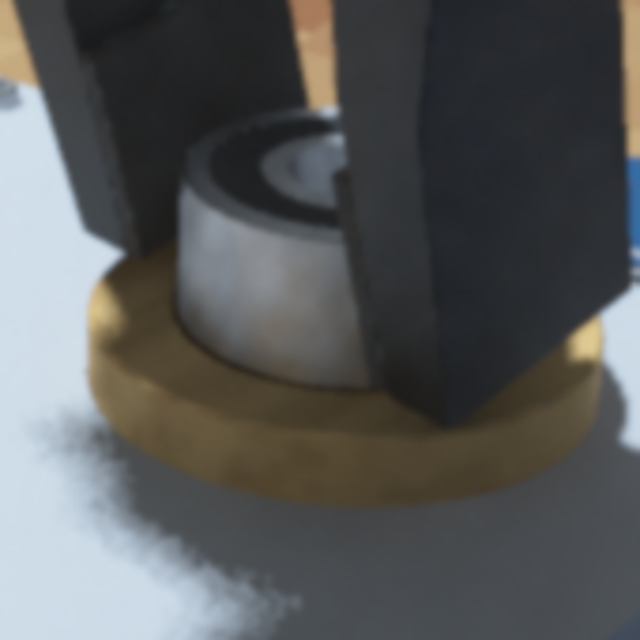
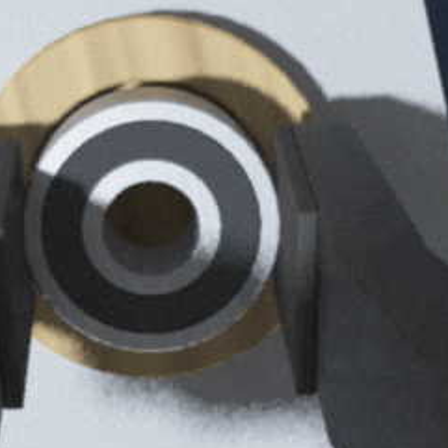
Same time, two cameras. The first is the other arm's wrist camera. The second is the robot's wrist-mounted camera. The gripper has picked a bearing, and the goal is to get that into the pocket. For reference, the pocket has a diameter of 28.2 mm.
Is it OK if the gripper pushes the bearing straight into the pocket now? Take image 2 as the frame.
Yes. It's lined up and straight, so slide it straight in.
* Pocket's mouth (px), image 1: (344, 309)
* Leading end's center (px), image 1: (342, 308)
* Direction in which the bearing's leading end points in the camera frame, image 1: [-0.01, 0.90, 0.44]
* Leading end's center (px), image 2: (149, 204)
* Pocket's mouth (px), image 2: (149, 202)
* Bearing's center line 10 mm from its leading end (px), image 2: (150, 223)
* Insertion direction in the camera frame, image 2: [0.00, -0.15, 0.99]
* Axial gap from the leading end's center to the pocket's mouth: 0 mm
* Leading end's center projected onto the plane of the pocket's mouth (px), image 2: (149, 203)
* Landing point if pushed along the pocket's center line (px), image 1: (342, 310)
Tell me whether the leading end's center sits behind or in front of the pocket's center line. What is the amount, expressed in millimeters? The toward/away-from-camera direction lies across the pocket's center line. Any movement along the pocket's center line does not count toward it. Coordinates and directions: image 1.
0 mm
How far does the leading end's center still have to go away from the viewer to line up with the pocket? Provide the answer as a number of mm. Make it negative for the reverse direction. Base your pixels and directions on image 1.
0
